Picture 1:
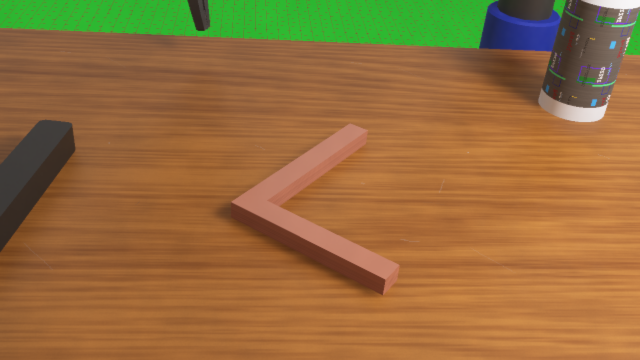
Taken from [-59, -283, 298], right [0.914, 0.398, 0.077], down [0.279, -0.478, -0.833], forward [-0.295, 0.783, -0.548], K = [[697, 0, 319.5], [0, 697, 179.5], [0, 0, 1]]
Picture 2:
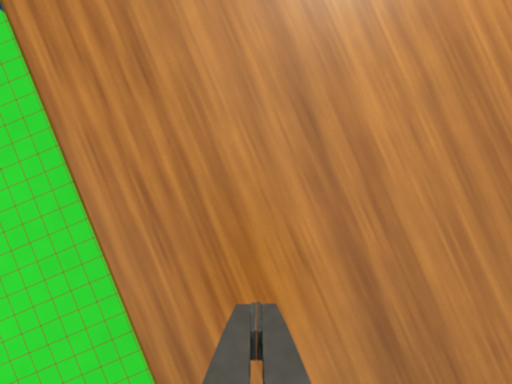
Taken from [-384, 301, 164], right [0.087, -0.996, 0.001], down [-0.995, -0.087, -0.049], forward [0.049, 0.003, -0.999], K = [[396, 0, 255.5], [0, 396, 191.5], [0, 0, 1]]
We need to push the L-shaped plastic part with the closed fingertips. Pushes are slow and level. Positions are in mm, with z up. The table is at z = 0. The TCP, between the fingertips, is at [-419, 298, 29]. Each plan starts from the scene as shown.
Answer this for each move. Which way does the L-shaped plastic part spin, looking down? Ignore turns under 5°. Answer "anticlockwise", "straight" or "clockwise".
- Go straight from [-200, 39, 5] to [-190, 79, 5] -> anticlockwise
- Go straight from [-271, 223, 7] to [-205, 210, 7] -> clockwise
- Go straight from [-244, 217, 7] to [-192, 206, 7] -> clockwise
